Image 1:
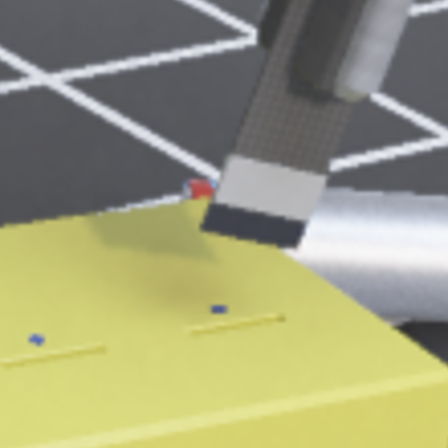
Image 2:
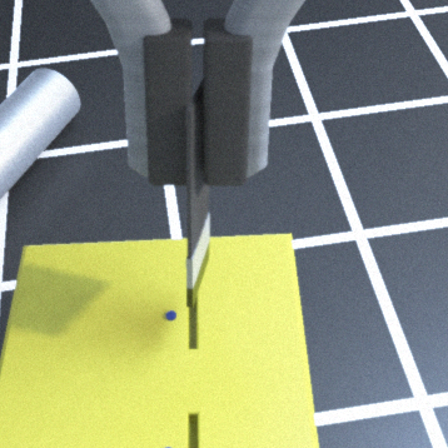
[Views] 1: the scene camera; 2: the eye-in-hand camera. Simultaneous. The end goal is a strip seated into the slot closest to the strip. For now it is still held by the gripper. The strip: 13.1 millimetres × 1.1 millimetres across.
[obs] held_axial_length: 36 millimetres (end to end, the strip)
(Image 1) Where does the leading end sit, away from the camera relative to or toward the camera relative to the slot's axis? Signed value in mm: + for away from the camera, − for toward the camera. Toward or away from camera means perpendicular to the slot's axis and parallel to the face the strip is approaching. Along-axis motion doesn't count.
-2.2

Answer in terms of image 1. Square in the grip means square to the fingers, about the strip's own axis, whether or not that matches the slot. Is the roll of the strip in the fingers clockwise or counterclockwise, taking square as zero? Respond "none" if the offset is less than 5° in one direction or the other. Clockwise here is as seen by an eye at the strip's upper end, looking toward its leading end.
clockwise

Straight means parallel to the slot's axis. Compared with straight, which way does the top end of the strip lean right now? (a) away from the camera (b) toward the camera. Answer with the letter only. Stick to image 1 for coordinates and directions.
a

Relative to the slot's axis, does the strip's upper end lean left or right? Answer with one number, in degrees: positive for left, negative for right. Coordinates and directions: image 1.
-13

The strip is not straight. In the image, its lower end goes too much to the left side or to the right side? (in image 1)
left

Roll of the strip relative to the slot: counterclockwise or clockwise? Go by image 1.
clockwise
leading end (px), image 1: [248, 240]
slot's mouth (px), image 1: [236, 324]
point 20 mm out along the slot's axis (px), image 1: [257, 171]
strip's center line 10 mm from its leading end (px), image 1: [278, 164]
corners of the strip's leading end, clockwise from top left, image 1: [199, 228], [294, 248], [298, 252], [202, 232]
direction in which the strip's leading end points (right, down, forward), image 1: [-0.36, 0.89, 0.27]
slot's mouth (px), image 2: [192, 315]
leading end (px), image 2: [198, 281]
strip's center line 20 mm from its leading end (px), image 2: [198, 183]
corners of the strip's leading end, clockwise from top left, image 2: [203, 257], [209, 258], [192, 307], [186, 306]
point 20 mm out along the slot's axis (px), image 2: [184, 247]
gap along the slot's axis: 12.1 mm
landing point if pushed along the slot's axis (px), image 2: [202, 320]
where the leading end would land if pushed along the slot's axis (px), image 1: [236, 332]

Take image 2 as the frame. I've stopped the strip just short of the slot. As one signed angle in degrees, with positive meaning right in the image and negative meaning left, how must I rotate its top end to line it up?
-5°

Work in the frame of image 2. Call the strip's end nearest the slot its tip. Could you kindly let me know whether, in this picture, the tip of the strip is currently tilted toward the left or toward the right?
The tip is tilted toward the left.
